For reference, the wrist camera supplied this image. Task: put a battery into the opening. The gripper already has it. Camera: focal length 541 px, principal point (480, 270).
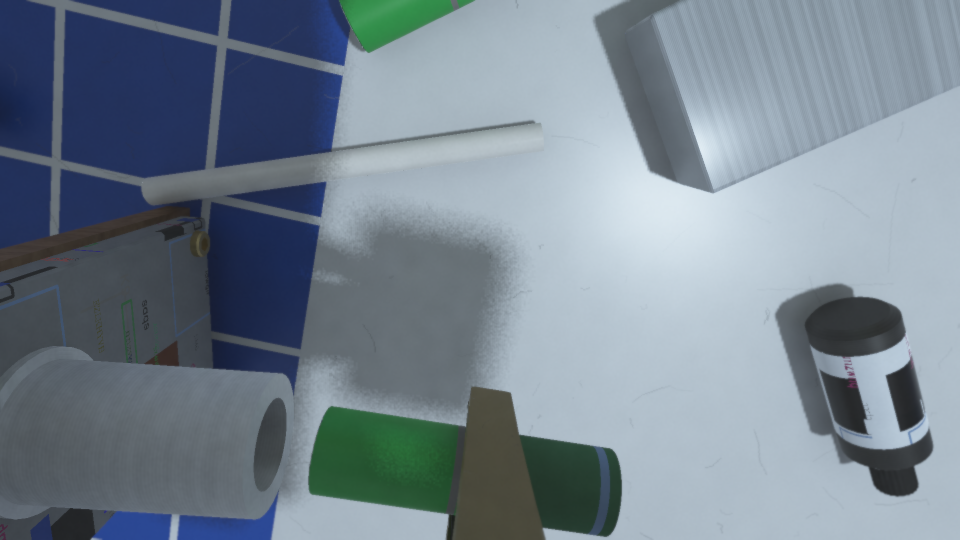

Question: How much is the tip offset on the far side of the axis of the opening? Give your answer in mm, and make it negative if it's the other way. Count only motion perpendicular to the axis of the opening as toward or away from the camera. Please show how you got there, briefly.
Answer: Tip at (320, 448), opening at (271, 443)
Gap along the axis ≈ 7.6 mm
Pushed straight in, it lands at (274, 445)
Its miss has a component of 3.7 px away from the camera
Scale that way ≈ 1.88 px/mm
Offset = 3.7 / 1.88 = 2.0 mm
Answer: 2.0

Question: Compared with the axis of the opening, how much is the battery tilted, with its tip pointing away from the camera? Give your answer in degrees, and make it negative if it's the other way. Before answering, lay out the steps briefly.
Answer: If it were straight, the battery would be seen about 77° from end-on
It's seen about 80° from end-on
Its tail end leans 80 - 77 = 3° away from the camera, so its tip points towards the camera
Answer: -3

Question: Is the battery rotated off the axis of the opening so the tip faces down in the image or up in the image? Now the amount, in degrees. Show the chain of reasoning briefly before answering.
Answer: Tip at (320, 448)
50 mm back along its center line: (609, 491)
If it were straight, that would be at (614, 467)
The difference has a component of 24.5 px down in the image
At about 6.22 px/mm, that's 24.5 / 6.22 = 3.9 mm
Its tail end leans asin(3.9 / 50) = 4° that way, so its tip points up in the image
Answer: Up, 4 deg
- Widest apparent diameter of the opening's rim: 95 px
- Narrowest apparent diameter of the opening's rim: 28 px
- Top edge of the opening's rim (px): (279, 397)
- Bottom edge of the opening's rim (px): (262, 491)
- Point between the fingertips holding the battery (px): (479, 441)
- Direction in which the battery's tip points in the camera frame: [-0.99, -0.16, -0.05]
